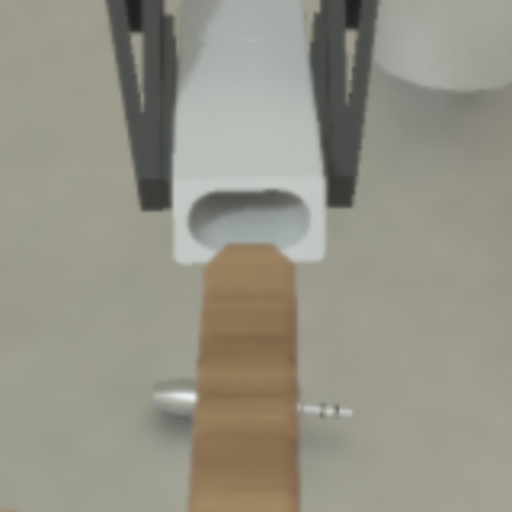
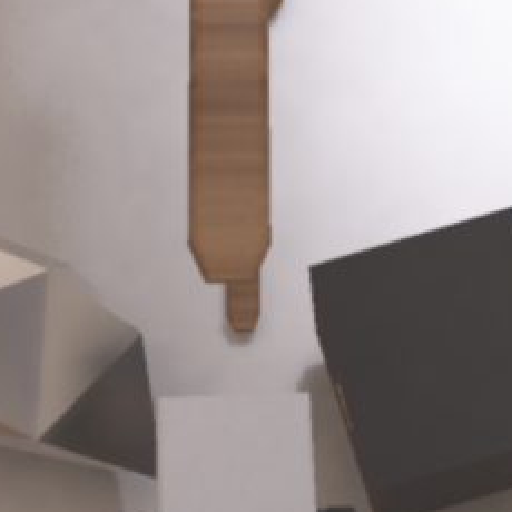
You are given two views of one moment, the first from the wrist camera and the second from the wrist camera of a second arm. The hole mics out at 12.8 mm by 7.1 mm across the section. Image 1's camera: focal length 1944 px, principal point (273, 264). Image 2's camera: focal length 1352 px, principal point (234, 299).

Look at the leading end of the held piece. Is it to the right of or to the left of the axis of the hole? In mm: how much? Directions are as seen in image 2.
Right, 0.1 mm
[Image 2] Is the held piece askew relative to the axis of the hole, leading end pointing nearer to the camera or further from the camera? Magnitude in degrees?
Further, 1 degree
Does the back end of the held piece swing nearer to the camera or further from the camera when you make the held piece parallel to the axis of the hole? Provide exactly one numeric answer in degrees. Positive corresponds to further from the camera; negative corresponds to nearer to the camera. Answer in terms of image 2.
1
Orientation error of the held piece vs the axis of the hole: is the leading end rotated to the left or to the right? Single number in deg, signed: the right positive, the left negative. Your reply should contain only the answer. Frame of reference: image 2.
-2
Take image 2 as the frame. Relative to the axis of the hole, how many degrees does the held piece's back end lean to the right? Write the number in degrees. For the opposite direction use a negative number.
2
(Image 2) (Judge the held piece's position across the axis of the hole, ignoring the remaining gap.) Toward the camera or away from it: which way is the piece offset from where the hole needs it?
Toward
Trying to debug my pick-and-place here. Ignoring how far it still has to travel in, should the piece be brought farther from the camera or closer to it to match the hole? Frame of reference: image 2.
Farther
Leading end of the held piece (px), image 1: (250, 251)
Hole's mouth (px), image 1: (249, 220)
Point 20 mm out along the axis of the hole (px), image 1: (253, 320)
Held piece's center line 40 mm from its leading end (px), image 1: (244, 491)
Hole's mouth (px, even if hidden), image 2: (232, 406)
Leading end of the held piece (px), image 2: (229, 281)
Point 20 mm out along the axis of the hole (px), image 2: (226, 225)
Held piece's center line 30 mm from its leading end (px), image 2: (228, 21)
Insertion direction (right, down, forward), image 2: [0.03, 0.95, -0.30]
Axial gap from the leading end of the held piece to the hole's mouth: 12.5 mm
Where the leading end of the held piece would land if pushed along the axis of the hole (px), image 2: (233, 398)
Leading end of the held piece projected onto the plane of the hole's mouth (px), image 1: (247, 191)
